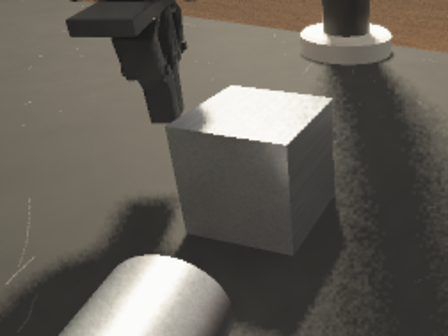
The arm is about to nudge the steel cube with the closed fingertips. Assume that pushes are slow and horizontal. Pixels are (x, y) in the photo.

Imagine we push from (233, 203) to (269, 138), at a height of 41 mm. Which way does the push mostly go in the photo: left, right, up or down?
up

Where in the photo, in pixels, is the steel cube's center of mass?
(260, 165)

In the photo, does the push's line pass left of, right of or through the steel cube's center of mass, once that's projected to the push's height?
Right of it

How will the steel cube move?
It slides, and turns counterclockwise by about 25° (seen from above).
